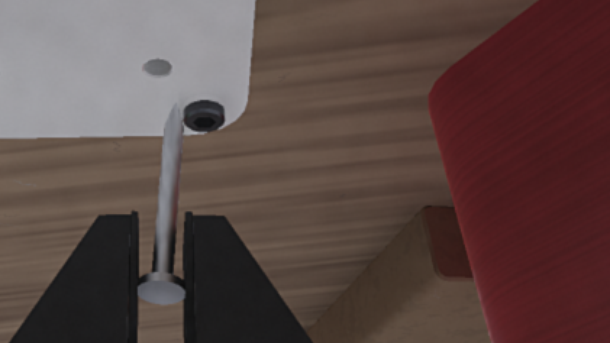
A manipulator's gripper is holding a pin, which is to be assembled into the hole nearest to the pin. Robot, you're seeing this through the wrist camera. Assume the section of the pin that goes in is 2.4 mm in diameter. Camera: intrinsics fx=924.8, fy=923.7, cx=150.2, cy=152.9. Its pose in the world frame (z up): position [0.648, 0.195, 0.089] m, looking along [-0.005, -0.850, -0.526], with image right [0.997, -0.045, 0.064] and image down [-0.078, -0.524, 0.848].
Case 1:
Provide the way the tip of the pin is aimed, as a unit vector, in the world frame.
[0.14, -0.09, -0.99]
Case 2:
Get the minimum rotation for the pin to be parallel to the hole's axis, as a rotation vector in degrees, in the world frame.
[5, 4, 0]
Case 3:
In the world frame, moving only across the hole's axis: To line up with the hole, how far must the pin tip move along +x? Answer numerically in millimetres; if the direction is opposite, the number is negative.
-2.1
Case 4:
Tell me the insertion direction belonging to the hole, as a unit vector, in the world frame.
[0.07, 0.00, -1.00]
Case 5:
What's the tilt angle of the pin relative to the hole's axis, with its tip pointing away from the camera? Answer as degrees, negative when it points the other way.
5.1
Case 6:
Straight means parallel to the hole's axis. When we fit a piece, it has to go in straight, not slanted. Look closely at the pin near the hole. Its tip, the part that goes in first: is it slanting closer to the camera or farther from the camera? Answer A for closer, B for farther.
B
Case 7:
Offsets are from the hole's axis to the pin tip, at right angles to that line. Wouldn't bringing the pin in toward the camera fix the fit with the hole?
Yes
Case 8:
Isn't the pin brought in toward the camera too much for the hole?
No
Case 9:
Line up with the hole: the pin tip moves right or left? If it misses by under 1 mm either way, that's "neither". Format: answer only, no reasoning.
Left
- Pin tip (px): x=175, y=103
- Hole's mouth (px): x=157, y=68
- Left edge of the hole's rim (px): x=143, y=68
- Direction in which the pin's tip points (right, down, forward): [0.08, -0.80, 0.60]
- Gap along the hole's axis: 2.3 mm
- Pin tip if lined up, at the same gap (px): x=157, y=83
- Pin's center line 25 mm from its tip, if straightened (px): x=177, y=292
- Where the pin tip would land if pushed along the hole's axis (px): x=175, y=88
